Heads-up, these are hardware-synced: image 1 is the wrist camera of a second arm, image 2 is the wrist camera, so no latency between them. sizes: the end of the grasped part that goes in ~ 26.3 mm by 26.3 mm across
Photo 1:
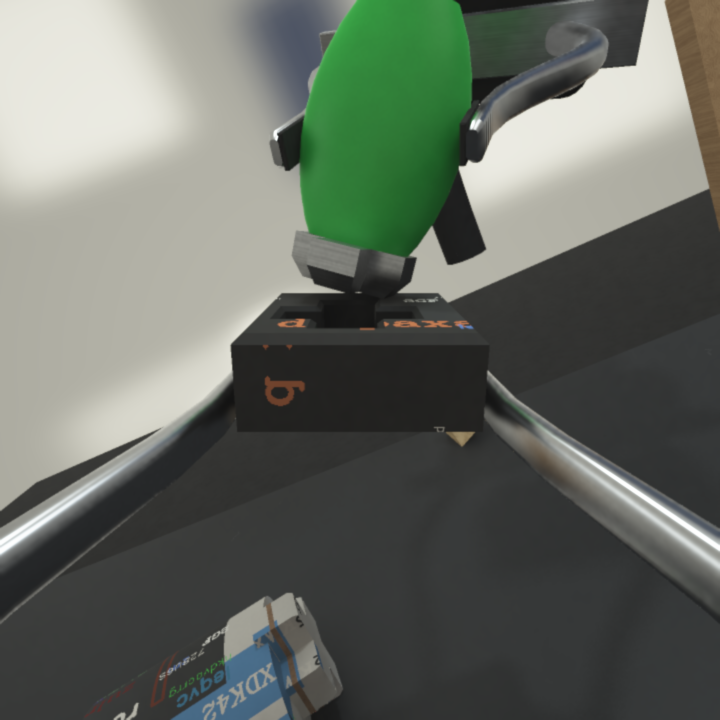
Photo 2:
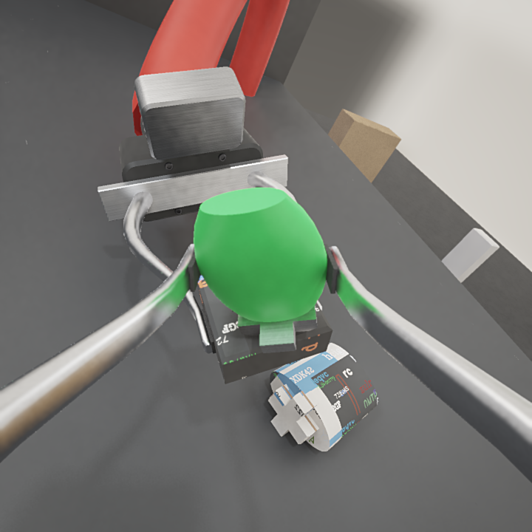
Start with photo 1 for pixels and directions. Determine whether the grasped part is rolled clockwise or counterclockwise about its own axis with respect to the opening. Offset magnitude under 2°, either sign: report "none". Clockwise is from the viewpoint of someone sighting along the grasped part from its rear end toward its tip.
clockwise
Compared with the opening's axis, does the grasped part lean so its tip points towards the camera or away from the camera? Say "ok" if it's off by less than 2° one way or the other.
ok
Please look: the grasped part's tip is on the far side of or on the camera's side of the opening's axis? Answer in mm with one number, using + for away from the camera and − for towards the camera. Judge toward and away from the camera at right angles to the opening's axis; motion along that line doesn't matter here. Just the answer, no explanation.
+18.6
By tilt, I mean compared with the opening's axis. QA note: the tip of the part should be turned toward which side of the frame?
Right
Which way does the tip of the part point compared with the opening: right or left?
Left
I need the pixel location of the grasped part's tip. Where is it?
x=348, y=286
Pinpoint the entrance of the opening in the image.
x=347, y=312
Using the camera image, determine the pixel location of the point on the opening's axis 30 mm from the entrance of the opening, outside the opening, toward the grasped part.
x=346, y=149
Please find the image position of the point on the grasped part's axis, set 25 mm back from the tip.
x=372, y=175
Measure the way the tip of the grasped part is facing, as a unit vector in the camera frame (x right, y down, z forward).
[-0.22, 0.93, 0.29]
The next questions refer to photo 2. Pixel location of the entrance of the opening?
x=262, y=289
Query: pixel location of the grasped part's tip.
x=280, y=322
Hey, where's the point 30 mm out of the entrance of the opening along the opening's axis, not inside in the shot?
x=263, y=233
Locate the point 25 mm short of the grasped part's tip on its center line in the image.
x=268, y=283
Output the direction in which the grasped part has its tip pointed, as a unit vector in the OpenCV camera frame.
[0.18, 0.61, 0.77]
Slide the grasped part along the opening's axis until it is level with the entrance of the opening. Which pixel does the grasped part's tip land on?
x=280, y=326
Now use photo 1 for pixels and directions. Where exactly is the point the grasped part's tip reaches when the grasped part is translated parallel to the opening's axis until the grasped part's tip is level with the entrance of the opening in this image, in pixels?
x=348, y=296
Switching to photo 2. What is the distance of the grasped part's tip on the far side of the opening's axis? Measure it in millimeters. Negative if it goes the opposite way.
-17.1
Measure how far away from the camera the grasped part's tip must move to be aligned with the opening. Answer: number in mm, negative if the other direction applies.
+17.1
